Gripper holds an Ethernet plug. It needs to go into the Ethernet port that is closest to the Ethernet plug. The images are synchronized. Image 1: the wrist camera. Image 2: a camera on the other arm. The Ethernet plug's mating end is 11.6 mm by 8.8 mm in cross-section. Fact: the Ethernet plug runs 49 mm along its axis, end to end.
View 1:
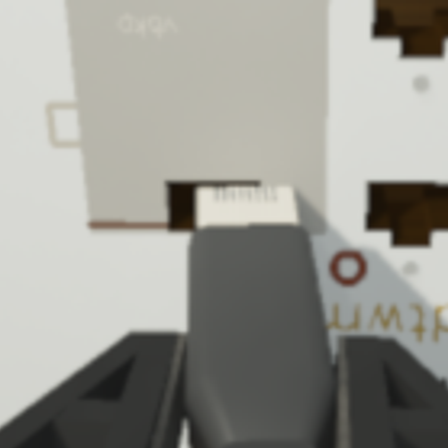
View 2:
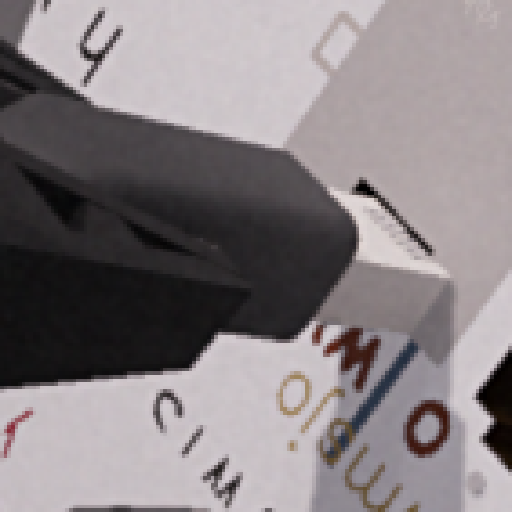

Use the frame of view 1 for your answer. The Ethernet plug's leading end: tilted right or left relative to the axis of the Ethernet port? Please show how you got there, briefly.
Leading end at (244, 210)
30 mm back along its center line: (256, 347)
If it were straight, that would be at (227, 332)
The difference has a component of 30.6 px right
At about 9.84 px/mm, that's 30.6 / 9.84 = 3.1 mm
Its rear end leans asin(3.1 / 30) = 6° that way, so its leading end points left
Final answer: left
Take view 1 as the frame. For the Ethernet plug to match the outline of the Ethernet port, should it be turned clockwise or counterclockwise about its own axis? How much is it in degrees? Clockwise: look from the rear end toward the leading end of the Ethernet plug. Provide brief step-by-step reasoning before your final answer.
Across its leading end, its midline runs from (198, 211) to (290, 209)
Matched to the Ethernet port, that would run from (198, 212) to (290, 208)
So it's rolled about 1° clockwise
Final answer: counterclockwise, 1°
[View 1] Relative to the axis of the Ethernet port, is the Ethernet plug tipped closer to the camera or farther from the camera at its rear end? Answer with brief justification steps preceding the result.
Leading end at (244, 210)
30 mm back along its center line: (256, 347)
If it were straight, that would be at (227, 332)
The difference has a component of 11.3 px farther from the camera
At about 8.41 px/mm, that's 11.3 / 8.41 = 1.3 mm
Its rear end leans asin(1.3 / 30) = 2° that way, so its leading end points closer to the camera
Final answer: farther
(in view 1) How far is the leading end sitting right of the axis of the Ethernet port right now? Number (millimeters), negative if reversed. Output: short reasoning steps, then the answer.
Leading end at (244, 210), Ethernet port at (213, 206)
Gap along the axis ≈ 0.9 mm
Pushed straight in, it lands at (245, 207)
Its miss has a component of 30.9 px right
Scale that way ≈ 7.94 px/mm
Offset = 30.9 / 7.94 = 3.9 mm
Final answer: 3.9
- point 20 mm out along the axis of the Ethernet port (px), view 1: (199, 281)
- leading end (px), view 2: (393, 266)
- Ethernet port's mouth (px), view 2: (376, 243)
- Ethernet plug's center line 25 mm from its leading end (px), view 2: (206, 231)
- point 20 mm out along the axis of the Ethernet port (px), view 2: (225, 189)
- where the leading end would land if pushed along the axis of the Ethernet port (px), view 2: (399, 268)
